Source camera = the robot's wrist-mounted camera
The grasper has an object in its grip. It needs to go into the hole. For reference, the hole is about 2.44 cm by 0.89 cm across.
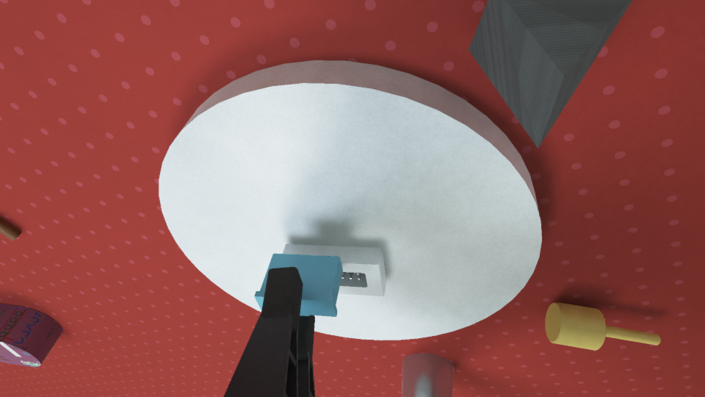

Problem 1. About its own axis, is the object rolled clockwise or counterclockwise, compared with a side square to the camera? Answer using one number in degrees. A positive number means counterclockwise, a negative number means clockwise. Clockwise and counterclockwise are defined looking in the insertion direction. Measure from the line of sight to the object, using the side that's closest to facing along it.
+21
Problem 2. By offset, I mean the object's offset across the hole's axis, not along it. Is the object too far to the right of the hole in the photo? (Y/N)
N
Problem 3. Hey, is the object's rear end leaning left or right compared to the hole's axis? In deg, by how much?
0°
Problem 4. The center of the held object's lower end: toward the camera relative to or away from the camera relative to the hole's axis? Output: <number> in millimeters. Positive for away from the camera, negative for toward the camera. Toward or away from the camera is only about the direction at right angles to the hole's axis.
-8.3
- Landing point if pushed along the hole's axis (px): [308, 258]
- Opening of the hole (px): [333, 278]
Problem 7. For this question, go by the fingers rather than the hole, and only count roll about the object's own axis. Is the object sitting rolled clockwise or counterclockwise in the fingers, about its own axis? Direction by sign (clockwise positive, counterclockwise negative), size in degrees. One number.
0
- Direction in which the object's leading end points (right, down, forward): [0.15, -0.70, 0.70]
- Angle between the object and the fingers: 9°
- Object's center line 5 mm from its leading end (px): [304, 273]
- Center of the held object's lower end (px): [308, 261]
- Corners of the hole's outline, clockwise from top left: [298, 269], [365, 273], [367, 287], [304, 283]
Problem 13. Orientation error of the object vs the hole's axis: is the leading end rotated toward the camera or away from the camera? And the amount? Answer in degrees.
0°
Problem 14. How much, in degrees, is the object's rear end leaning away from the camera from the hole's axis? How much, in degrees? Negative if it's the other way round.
0
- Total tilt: 0°
